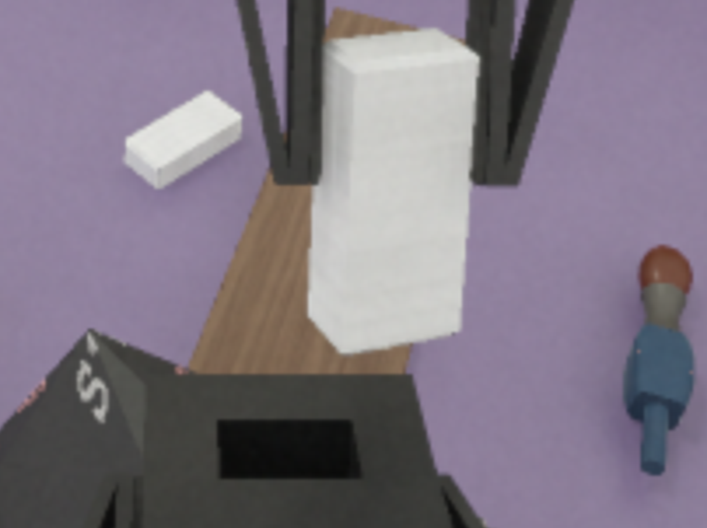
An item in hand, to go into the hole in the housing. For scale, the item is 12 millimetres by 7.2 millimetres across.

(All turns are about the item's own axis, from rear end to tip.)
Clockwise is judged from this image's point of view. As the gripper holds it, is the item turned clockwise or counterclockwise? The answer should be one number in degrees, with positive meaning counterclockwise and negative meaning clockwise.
+19

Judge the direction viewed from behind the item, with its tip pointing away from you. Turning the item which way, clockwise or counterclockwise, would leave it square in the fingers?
clockwise

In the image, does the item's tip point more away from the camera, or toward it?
away
